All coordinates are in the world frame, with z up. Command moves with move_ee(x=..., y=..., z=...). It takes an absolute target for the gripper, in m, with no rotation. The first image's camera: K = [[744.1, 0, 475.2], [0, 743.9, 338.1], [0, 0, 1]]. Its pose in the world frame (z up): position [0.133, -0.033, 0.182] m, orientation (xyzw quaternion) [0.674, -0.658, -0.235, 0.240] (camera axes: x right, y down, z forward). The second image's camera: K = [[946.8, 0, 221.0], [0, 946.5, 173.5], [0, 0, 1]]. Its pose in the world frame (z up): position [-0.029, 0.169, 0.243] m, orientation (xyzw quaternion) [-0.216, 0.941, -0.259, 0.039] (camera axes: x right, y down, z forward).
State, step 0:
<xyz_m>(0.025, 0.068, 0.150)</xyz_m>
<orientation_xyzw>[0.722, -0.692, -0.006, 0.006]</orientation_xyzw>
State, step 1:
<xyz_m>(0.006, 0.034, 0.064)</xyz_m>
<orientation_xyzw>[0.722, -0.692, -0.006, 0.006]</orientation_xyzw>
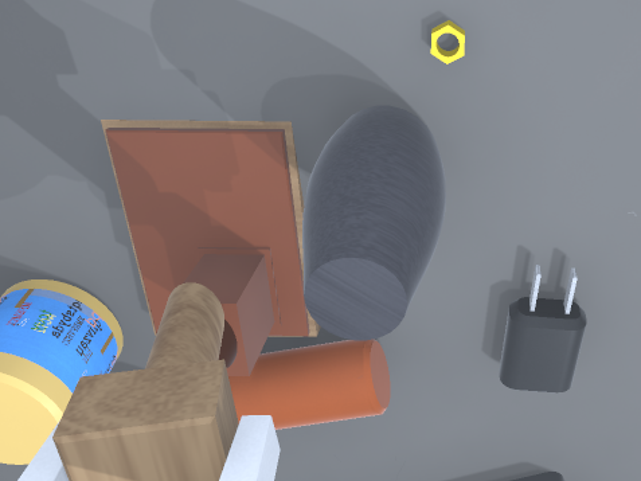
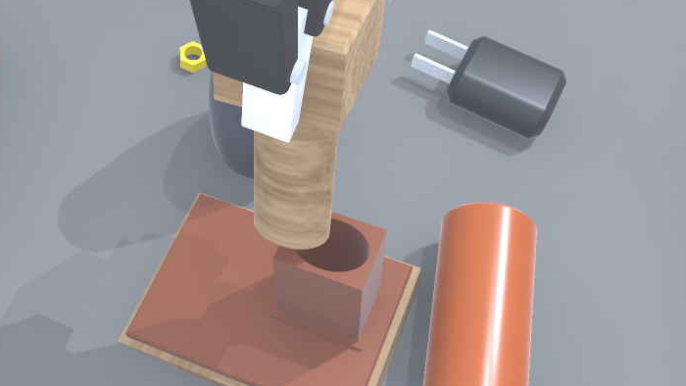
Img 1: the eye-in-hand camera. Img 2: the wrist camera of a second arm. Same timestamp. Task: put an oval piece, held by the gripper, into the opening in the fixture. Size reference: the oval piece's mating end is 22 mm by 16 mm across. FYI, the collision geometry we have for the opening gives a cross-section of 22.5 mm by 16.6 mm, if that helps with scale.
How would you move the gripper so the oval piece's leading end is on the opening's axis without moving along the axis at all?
move_ee(x=-0.005, y=0.033, z=0.066)
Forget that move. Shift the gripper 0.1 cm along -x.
move_ee(x=0.005, y=0.034, z=0.064)
